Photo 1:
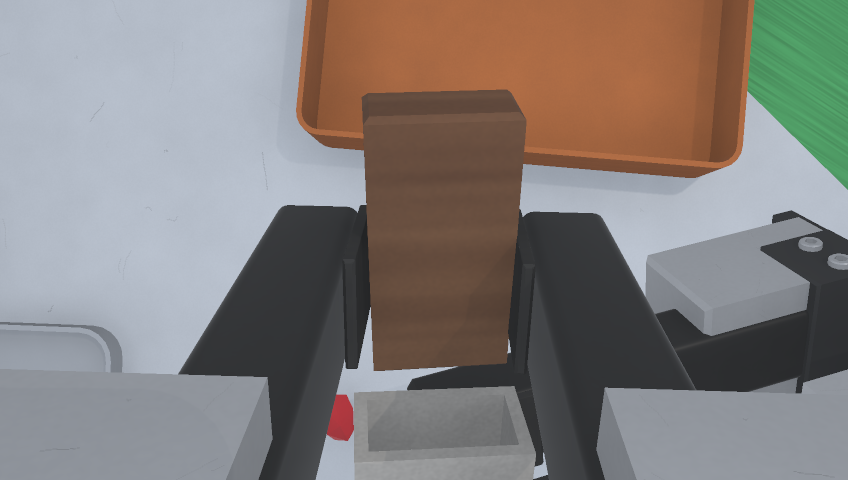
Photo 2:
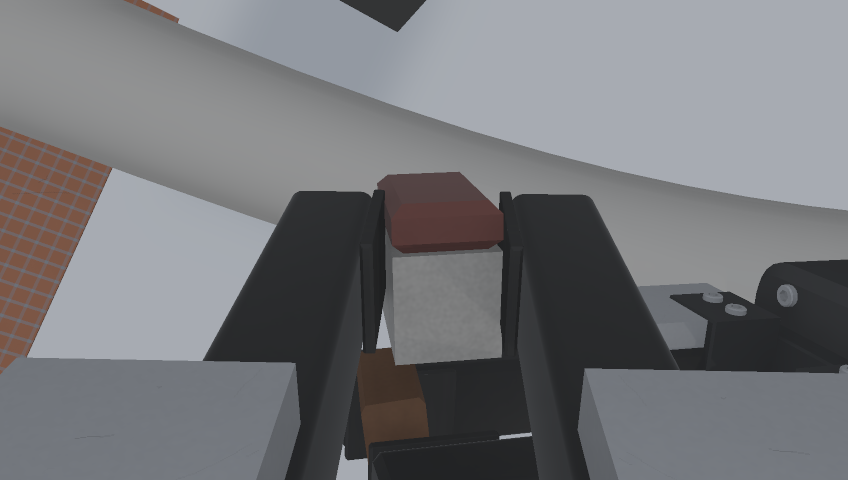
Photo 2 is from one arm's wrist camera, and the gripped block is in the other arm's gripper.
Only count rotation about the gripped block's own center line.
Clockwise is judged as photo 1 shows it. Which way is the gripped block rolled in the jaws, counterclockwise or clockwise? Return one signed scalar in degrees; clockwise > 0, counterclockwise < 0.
-7
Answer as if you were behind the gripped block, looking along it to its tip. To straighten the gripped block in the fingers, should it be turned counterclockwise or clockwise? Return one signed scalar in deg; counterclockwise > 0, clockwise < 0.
-7
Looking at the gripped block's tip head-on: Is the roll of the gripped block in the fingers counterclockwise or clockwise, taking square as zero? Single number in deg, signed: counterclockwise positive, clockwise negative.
-7
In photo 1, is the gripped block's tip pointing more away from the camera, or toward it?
away
